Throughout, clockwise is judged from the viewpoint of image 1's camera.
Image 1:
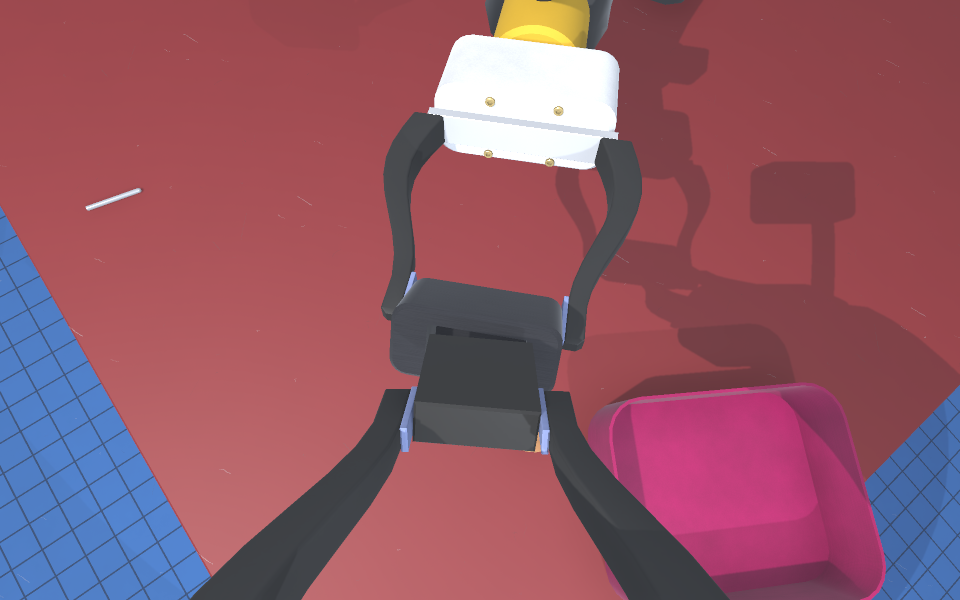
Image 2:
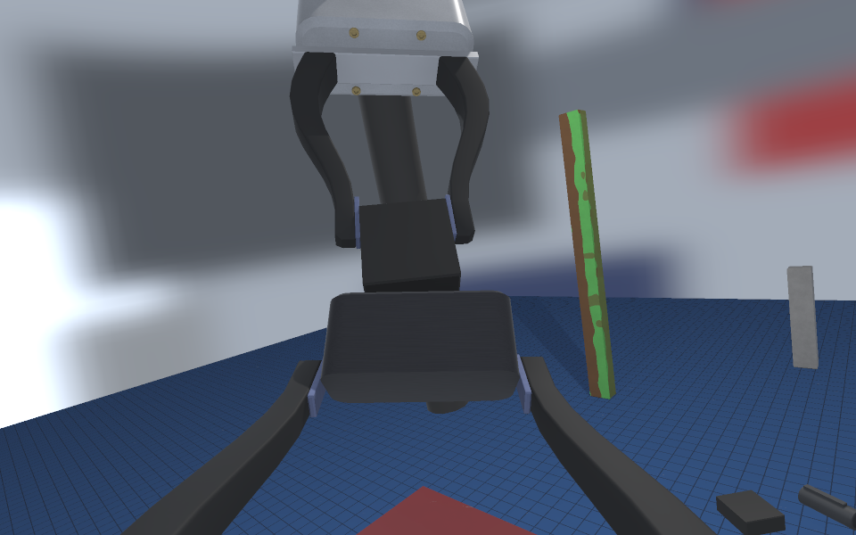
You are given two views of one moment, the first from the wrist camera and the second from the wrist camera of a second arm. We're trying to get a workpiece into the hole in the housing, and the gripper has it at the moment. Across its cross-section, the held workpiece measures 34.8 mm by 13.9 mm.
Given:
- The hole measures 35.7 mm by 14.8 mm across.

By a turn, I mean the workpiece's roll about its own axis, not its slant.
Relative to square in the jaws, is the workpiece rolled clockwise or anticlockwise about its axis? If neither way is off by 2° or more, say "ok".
Clockwise
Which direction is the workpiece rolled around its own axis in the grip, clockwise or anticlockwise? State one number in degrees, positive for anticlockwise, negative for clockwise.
-5
